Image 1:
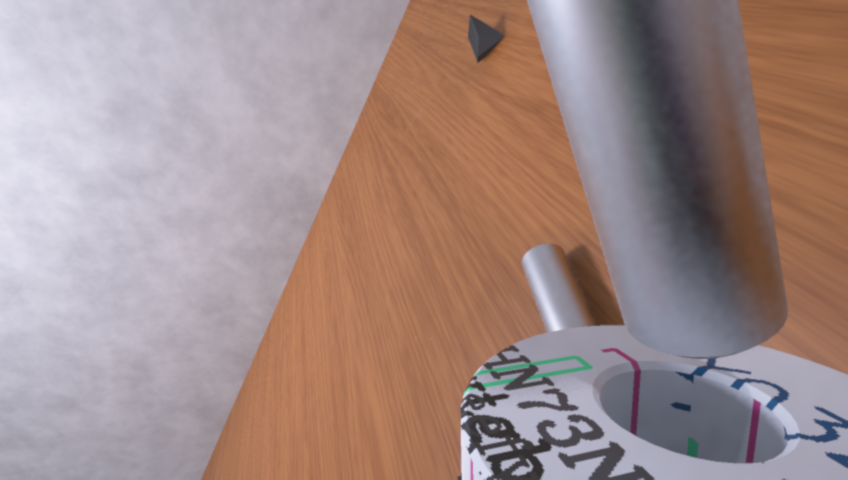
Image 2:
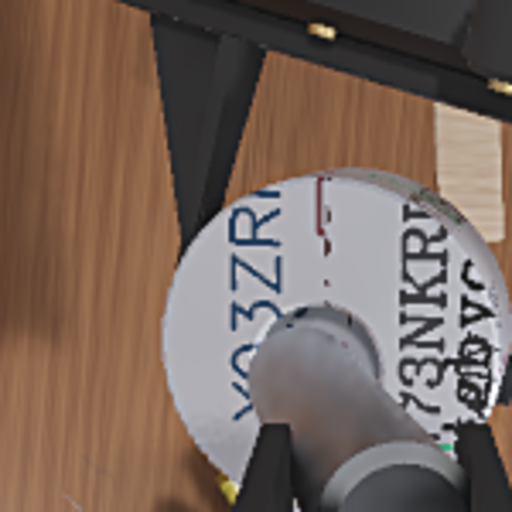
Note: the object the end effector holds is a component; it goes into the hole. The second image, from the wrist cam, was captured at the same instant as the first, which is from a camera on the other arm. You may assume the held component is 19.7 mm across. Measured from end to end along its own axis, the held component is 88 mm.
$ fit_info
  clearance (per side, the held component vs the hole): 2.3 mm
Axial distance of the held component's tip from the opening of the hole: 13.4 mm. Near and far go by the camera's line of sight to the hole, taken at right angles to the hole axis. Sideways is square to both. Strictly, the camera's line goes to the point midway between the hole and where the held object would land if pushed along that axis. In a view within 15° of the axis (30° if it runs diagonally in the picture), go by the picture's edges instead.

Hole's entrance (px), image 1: (686, 402)
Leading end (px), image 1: (701, 321)
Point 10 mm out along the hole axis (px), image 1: (691, 340)
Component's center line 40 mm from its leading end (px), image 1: (634, 37)
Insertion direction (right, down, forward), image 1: [0.03, 0.98, 0.21]
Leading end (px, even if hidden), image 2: (299, 378)
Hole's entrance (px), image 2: (317, 369)
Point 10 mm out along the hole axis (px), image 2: (304, 380)
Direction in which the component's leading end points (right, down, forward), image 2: [-0.19, -0.27, 0.94]
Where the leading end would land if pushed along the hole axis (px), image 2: (316, 362)
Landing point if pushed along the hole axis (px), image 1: (693, 406)
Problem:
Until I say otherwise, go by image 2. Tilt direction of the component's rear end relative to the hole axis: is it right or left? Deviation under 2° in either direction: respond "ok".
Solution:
Right
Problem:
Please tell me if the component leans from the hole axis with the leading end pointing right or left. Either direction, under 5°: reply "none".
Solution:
Left
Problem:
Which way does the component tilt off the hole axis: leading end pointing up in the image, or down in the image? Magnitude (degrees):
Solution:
Down, 1°
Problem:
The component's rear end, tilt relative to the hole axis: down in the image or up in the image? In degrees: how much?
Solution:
Up, 1°
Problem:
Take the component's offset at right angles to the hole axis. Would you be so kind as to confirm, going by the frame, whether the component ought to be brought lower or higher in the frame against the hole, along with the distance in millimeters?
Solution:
Lower, 1.2 mm
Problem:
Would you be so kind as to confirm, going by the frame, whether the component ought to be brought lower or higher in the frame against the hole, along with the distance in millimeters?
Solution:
Lower, 1.2 mm
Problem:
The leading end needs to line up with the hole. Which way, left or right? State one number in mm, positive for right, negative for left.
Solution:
0.0
